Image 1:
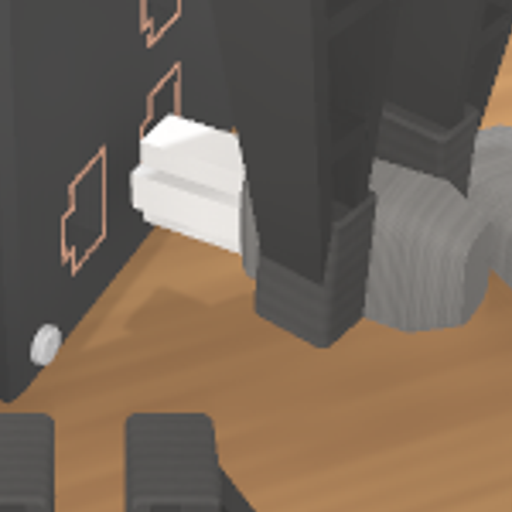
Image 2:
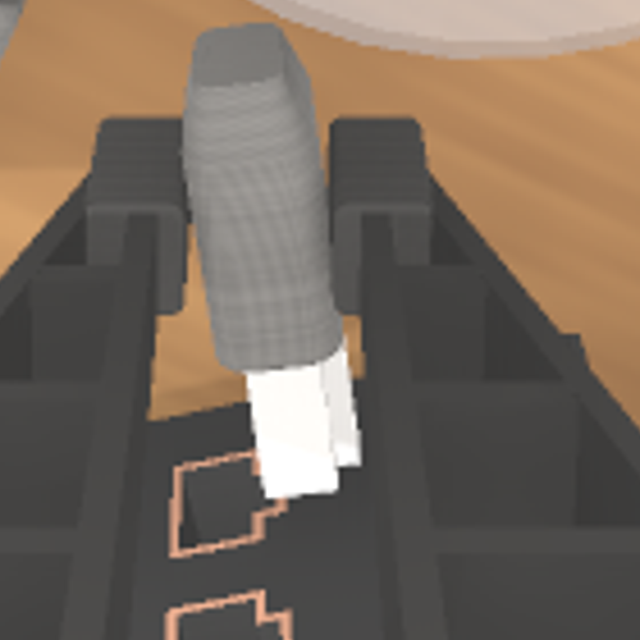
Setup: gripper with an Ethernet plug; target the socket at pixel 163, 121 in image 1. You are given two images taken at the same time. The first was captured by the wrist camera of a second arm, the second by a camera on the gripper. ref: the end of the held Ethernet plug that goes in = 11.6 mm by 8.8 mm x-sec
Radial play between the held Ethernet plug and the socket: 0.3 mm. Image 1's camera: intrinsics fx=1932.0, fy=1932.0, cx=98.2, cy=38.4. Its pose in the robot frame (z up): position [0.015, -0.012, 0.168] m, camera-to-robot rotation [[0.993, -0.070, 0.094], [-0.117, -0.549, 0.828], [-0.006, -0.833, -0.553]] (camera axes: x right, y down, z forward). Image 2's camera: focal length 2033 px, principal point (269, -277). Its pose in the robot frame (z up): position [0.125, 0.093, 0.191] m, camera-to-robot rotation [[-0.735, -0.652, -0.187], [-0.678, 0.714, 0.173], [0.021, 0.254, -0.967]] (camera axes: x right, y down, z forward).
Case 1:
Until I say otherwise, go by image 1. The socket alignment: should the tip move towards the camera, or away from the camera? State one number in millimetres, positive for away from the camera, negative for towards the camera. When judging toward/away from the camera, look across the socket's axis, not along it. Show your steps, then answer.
Image 1: tip at (154, 166), socket at (163, 121)
Image 2: tip at (300, 454), socket at (216, 502)
Let g be the gap along the axis, d the offset away from image 1's camera, and s the offset downward in image 1
s ≈ 5.6 mm
In image 1 it looks 0.5 mm out along the axis: 0.94 g + 0.35 d = 0.5
In image 2 it looks 8.6 mm across the axis (right is positive): -0.66 d + 0.76 s = 8.6
Solving: g = 3.0 mm, d = -6.6 mm
=> 6.6

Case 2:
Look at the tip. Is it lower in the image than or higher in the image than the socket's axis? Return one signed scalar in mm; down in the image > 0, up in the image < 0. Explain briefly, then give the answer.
Tip at (154, 166), socket at (163, 121)
Gap along the axis ≈ 3.1 mm
Pushed straight in, it lands at (131, 159)
Its miss has a component of 45.4 px down in the image
Scale that way ≈ 8.1 px/mm
Offset = 45.4 / 8.1 = 5.6 mm
=> 5.6

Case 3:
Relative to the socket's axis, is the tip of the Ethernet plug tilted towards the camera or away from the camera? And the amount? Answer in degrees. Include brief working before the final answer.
Tip at (154, 166)
30 mm back along its center line: (379, 241)
If it were straight, that would be at (387, 239)
The difference has a component of 6.0 px towards the camera
At about 2.06 px/mm, that's 6.0 / 2.06 = 2.9 mm
Its tail end leans asin(2.9 / 30) = 6° that way, so its tip points away from the camera
=> 6 deg away
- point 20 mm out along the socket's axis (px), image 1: (311, 166)
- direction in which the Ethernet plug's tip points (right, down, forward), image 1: [-0.84, -0.25, 0.48]
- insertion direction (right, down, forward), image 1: [-0.88, -0.25, 0.39]
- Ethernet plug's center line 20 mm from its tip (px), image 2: (271, 270)
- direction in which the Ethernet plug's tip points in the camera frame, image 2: [0.14, 0.94, 0.30]
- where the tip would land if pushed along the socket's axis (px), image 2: (307, 483)
